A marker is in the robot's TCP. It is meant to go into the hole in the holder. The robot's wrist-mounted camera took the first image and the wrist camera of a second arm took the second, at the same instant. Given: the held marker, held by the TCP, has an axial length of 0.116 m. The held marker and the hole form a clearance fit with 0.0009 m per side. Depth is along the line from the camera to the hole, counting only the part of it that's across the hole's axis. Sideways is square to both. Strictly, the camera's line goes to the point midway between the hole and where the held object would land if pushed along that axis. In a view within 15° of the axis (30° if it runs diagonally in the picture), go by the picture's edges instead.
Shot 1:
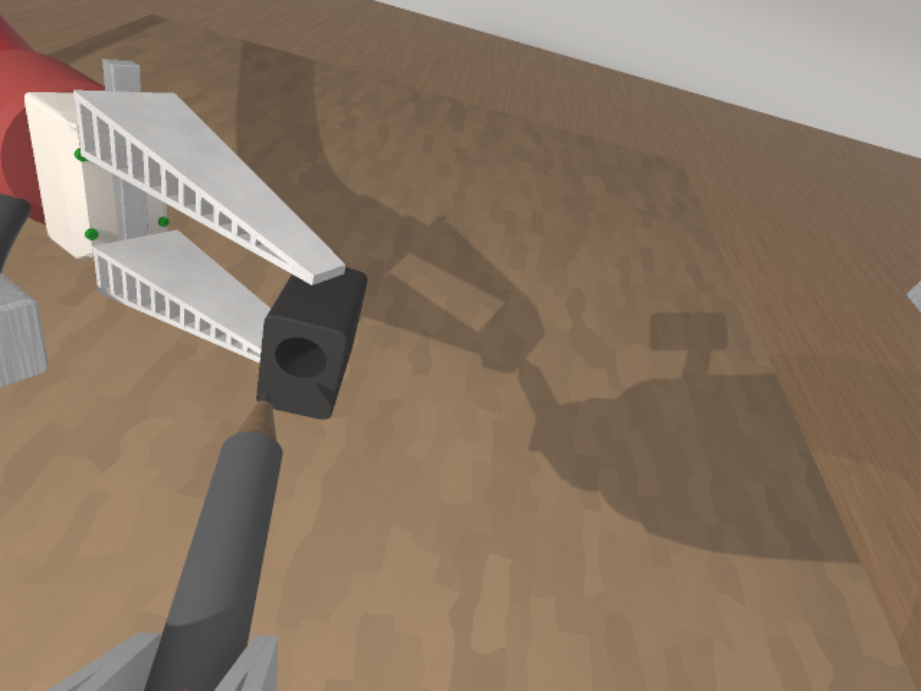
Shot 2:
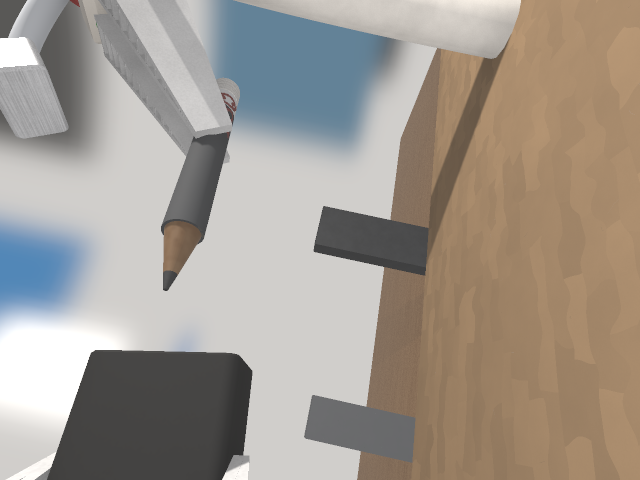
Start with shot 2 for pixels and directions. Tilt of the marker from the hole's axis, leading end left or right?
left
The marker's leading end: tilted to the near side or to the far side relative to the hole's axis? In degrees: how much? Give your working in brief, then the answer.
Leading end at (165, 289)
50 mm back along its center line: (199, 177)
If it were straight, that would be at (198, 163)
The difference has a component of 12.0 px to the far side
At about 1.66 px/mm, that's 12.0 / 1.66 = 7.2 mm
Its tail end leans asin(7.2 / 50) = 8° that way, so its leading end points to the near side
Final answer: 8° to the near side
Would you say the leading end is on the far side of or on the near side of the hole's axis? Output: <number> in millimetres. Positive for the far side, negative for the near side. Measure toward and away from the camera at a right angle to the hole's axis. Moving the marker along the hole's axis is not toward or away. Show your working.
Shot 2: leading end at (165, 289), hole at (158, 360)
Shot 1: leading end at (267, 393), hole at (300, 358)
Let g be the gap along the axis, d the offset away from shot 2's camera, and s the offset to the right in shot 2
s ≈ -2.9 mm
In shot 2 it looks 19.7 mm out along the axis: 0.98 g - 0.18 d = 19.7
In shot 1 it looks -4.4 mm across the axis (right is positive): 0.82 d + 0.58 s = -4.4
Solving: g = 19.5 mm, d = -3.3 mm
Final answer: -3.3
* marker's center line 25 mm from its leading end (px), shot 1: (250, 462)
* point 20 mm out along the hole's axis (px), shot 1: (282, 401)
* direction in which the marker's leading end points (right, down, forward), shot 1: [-0.14, -0.58, 0.80]
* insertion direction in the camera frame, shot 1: [0.00, -0.58, 0.82]
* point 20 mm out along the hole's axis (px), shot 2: (175, 293)
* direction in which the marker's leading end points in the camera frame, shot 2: [0.01, 0.78, -0.63]
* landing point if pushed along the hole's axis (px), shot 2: (147, 357)
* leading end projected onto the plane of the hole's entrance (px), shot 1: (287, 352)
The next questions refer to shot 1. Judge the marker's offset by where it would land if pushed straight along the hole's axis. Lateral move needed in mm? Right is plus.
4.5 mm
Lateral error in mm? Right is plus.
-4.5 mm
